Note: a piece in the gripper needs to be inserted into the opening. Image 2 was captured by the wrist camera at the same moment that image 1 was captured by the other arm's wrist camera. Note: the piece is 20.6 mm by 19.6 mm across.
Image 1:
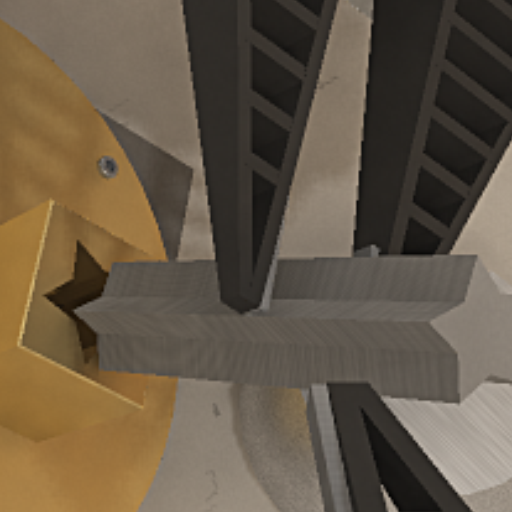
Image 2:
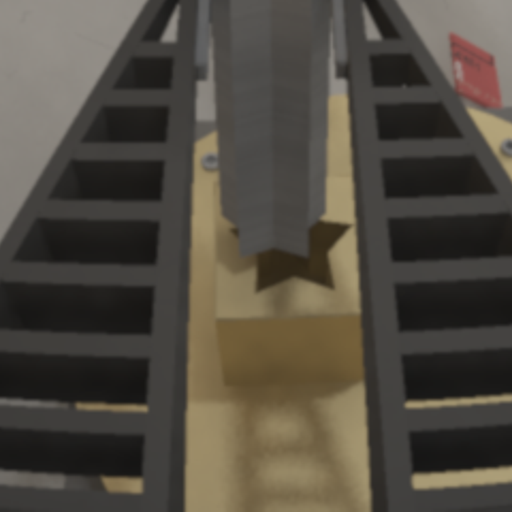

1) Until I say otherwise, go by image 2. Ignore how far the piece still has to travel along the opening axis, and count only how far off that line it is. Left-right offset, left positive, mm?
3.6 mm

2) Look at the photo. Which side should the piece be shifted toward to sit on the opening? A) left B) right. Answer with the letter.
B

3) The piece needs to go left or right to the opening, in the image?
Right

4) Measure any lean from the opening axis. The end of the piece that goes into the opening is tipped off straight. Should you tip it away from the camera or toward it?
away

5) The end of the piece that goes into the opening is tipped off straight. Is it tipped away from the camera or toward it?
toward

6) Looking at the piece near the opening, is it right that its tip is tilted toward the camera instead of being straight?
Yes

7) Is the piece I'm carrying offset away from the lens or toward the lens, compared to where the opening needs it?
It's offset away from the lens.

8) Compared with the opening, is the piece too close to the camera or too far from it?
Too far

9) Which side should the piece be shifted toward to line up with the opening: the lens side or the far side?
the lens side
